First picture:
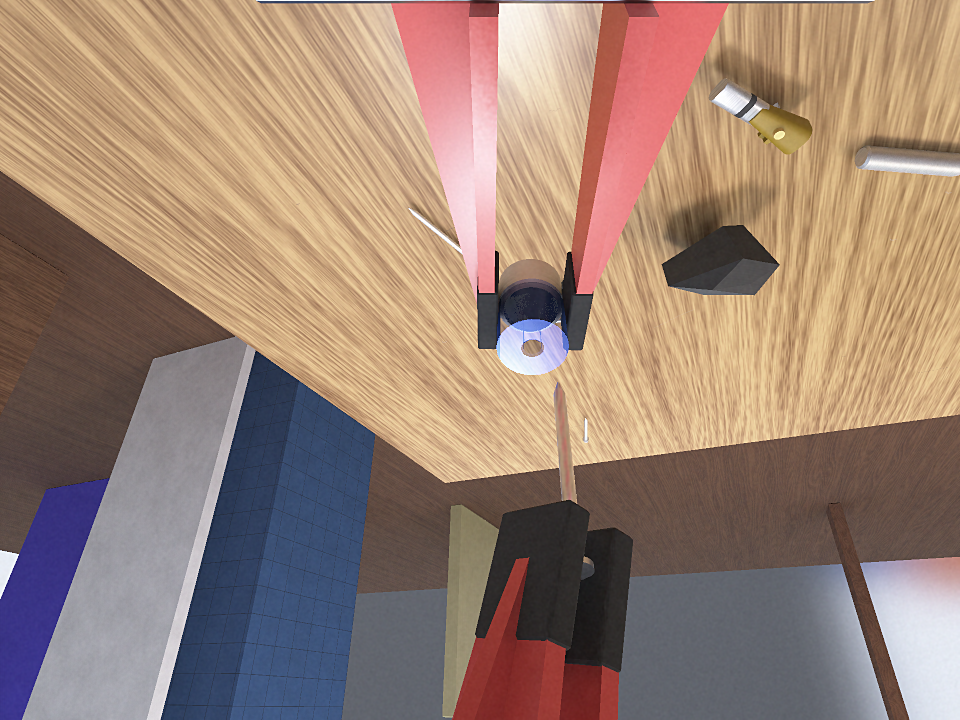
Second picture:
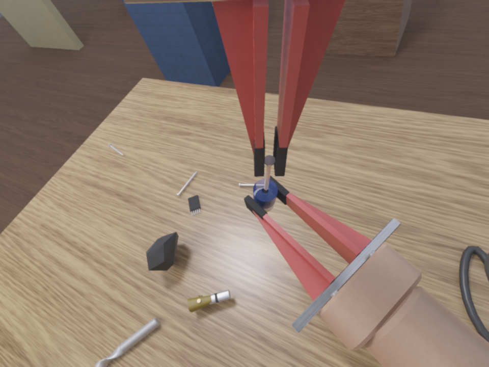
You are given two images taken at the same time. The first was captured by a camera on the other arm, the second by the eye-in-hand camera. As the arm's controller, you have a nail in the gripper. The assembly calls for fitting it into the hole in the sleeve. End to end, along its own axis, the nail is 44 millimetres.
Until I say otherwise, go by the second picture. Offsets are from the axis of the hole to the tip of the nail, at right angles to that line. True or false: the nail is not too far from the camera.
True
